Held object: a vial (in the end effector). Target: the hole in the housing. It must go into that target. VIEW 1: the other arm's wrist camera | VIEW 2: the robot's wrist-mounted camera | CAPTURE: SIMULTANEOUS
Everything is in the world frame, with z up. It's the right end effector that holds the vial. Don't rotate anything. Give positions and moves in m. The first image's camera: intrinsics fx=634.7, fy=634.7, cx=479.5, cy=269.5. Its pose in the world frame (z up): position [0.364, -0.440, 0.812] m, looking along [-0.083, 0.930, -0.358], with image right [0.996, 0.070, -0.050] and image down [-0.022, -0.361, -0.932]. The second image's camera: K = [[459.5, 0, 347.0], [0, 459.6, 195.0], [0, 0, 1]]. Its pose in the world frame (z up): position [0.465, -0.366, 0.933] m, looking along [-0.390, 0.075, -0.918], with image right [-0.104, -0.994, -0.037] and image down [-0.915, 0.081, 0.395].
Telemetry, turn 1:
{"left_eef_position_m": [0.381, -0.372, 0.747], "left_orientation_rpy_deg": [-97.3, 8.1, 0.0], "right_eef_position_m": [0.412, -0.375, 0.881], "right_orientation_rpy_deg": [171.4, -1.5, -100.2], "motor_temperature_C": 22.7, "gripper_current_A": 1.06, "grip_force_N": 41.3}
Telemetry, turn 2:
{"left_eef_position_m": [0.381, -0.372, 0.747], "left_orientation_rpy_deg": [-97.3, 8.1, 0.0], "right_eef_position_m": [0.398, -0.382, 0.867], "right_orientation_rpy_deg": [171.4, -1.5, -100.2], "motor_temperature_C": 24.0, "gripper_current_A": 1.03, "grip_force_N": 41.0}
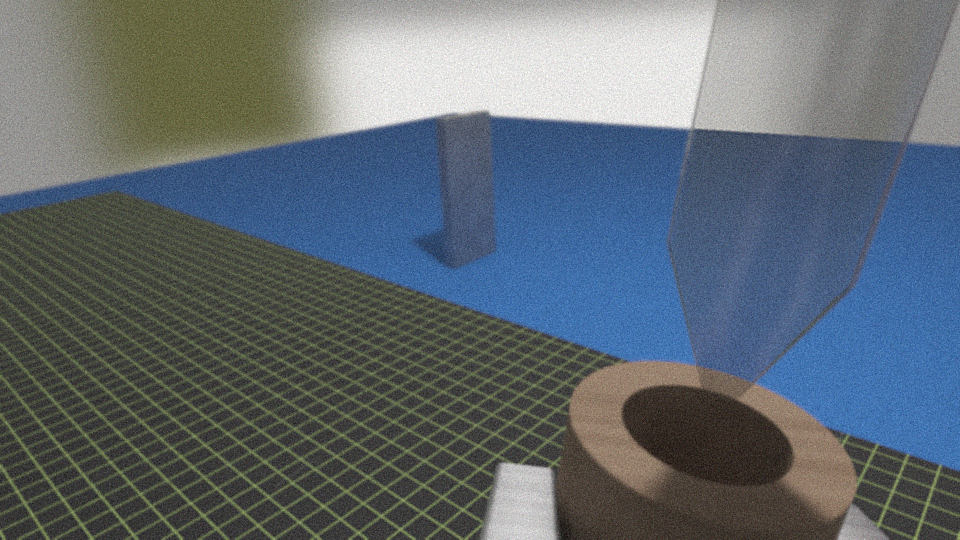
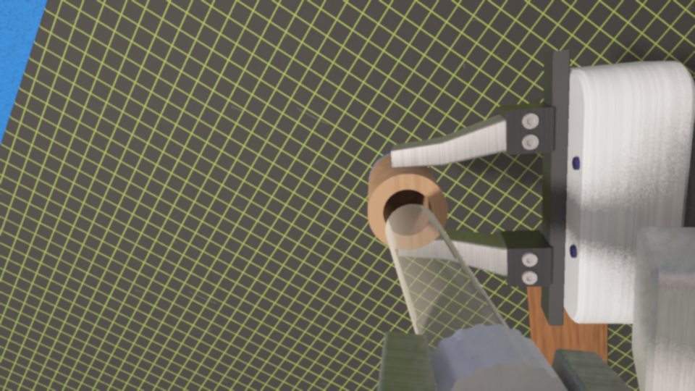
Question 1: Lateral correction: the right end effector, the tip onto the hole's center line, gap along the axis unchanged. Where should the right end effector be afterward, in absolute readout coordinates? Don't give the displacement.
[0.397, -0.383, 0.867]

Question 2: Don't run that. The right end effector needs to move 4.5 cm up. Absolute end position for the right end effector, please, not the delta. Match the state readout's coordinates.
[0.398, -0.382, 0.912]
